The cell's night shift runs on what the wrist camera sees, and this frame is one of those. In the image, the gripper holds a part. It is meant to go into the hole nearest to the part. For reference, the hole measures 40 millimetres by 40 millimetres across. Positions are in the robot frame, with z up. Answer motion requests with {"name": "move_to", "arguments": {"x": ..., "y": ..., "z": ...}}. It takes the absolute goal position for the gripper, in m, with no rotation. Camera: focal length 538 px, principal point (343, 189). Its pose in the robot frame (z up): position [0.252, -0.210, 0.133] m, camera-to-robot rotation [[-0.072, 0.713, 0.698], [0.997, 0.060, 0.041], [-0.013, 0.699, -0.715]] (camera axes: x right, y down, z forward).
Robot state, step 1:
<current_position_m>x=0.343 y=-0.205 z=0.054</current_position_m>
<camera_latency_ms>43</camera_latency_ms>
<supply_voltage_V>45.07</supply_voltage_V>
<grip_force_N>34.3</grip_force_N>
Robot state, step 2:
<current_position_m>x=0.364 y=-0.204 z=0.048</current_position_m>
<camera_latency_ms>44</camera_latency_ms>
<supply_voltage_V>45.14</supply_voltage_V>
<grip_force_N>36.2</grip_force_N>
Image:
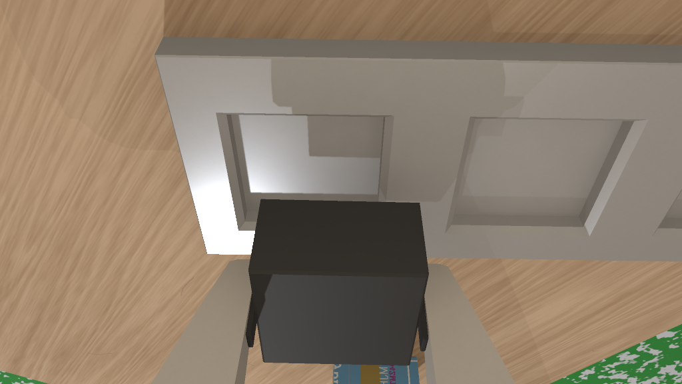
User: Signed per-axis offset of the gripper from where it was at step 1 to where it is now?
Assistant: x=0.021 y=0.001 z=-0.006
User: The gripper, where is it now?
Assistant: x=0.364 y=-0.204 z=0.048
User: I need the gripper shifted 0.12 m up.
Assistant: {"name": "move_to", "arguments": {"x": 0.364, "y": -0.204, "z": 0.168}}
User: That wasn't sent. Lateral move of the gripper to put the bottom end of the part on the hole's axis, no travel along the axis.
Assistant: {"name": "move_to", "arguments": {"x": 0.352, "y": -0.214, "z": 0.048}}
